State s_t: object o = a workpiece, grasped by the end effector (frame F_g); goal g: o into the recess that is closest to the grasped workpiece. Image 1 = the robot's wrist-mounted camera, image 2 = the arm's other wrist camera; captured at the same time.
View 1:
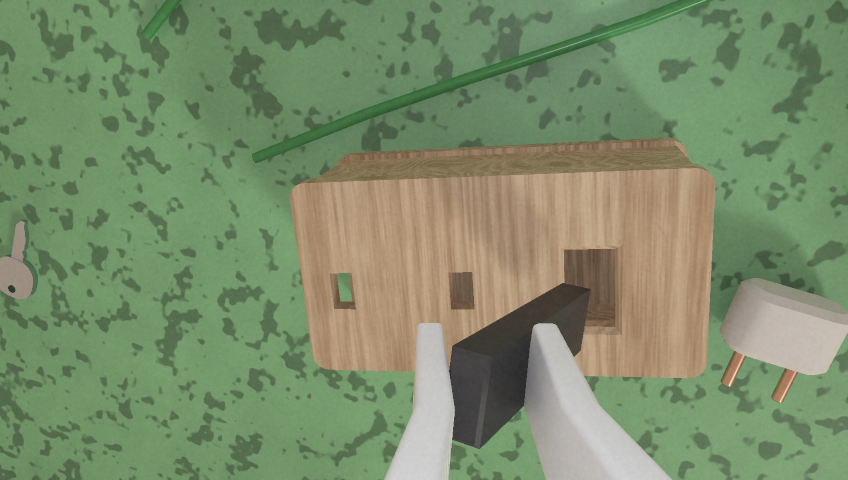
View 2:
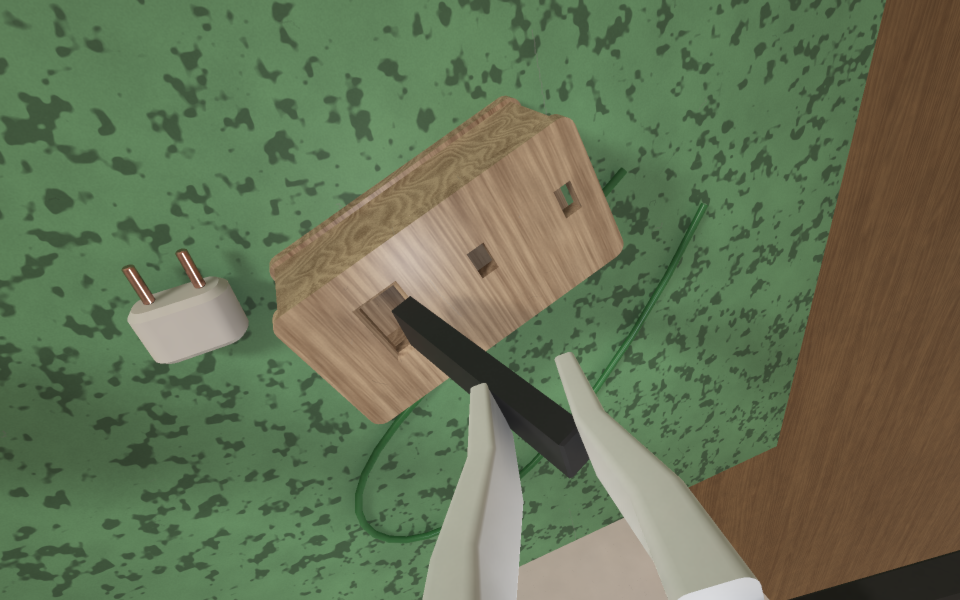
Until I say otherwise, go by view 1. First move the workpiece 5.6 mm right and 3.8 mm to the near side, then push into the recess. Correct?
Not yet. Swing the workpiece's rear end 15° right and 13° to the far side, pivoting on its tip. Roll it 8° counterclockwise, as seen from its rear end. Then make that move, and slide it straight in.
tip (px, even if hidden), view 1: (572, 316)
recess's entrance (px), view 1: (590, 290)
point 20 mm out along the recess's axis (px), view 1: (592, 317)
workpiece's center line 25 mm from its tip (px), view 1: (547, 335)
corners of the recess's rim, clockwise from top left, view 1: (563, 251), (616, 250), (615, 329), (565, 328)
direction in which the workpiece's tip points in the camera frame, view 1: [0.46, -0.10, 0.88]
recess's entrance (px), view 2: (396, 322)
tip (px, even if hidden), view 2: (409, 320)
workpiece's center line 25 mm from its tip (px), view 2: (451, 353)
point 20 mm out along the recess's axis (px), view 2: (409, 351)
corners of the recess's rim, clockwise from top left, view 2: (359, 312), (394, 287), (431, 332), (399, 355)
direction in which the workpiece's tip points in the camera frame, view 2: [-0.65, -0.42, 0.64]
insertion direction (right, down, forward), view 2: [-0.36, -0.46, 0.81]
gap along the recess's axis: 9.9 mm
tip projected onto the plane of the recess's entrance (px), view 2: (402, 307)
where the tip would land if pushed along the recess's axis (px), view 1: (572, 303)
